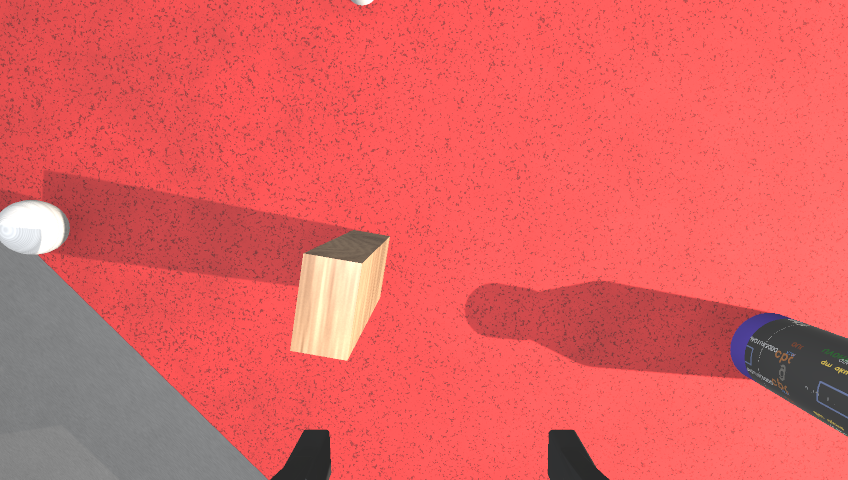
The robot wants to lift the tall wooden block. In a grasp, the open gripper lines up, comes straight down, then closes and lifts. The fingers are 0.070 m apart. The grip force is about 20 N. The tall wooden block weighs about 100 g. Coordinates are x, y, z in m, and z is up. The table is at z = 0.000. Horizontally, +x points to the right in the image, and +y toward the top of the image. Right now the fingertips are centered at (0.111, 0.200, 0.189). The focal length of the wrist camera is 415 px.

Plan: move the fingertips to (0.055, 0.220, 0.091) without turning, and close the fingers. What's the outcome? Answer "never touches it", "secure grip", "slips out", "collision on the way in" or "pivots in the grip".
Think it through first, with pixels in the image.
Open fingertips: (275, 307) and (400, 306)
Their height above the table: 0.091 m
Way in: clear.
The fingers overlap it by 0.031 m from their tips.
Width at the pads: 0.031 m
Once gripped, the pads press on it about 5° from head-on.
Weight: about 100 g
Center of mass: (351, 280), 0.009 m horizontally from the middle of where it's gripped
The pads can hold that.
Answer: secure grip

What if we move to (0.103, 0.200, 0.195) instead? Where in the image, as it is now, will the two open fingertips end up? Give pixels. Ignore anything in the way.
(301, 463) and (527, 464)

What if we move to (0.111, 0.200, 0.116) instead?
(367, 360) and (507, 360)

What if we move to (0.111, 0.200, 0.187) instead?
(332, 448) and (545, 448)

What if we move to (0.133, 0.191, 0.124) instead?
(411, 387) and (558, 386)

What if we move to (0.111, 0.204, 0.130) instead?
(362, 366) and (513, 365)

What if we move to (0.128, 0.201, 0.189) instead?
(385, 450) and (604, 451)

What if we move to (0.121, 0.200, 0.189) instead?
(362, 452) and (579, 453)

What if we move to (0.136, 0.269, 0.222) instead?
(397, 260) and (713, 257)
